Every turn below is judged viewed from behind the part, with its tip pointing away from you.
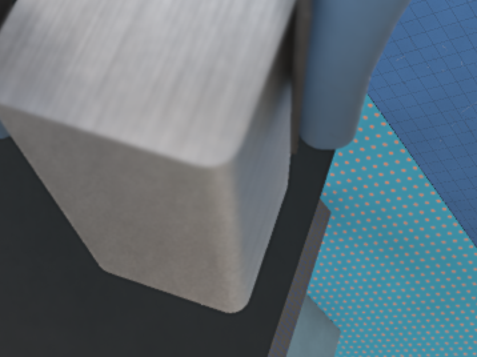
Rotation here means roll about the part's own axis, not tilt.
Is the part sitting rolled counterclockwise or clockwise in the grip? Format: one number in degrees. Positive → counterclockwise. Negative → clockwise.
-17
